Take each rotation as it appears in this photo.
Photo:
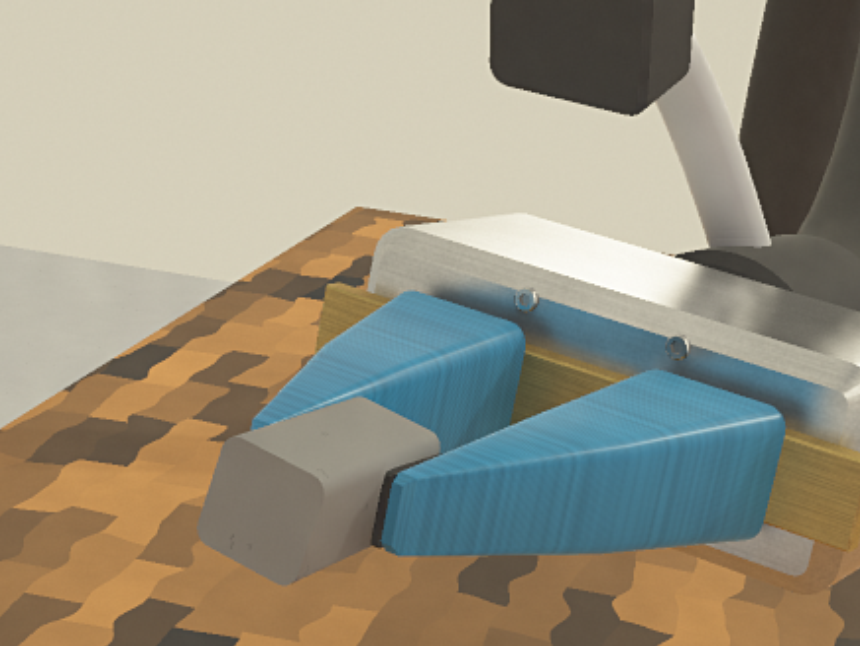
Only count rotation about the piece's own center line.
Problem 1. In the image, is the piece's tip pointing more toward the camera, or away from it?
Toward
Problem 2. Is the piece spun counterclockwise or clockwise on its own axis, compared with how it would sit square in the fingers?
Clockwise
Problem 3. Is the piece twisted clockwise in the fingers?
Yes
